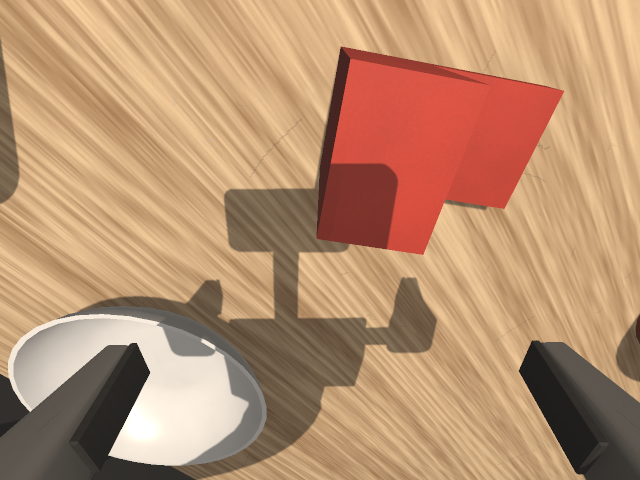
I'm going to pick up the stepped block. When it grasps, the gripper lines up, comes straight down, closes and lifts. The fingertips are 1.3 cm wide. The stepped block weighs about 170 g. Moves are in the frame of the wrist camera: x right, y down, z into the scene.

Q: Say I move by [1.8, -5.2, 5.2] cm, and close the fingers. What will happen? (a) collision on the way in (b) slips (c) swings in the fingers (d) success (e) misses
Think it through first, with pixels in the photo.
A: Open fingertips: [245, 199] and [493, 195]
Their height above the table: 3.1 cm
Way in: clear.
The fingers overlap it by 3.9 cm from their tips.
Width at the pads: 3.8 cm
Once gripped, the pads press on it about 5° from head-on.
Weight: about 170 g
Center of mass: [402, 139], 2.7 cm horizontally from the middle of where it's gripped
The pads can hold that.
Answer: d

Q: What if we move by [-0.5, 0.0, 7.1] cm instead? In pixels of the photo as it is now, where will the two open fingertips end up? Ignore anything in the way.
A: [207, 308] and [427, 306]

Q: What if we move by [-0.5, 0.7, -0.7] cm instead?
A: [113, 392] and [521, 391]

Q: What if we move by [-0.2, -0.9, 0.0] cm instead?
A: [138, 325] and [517, 322]
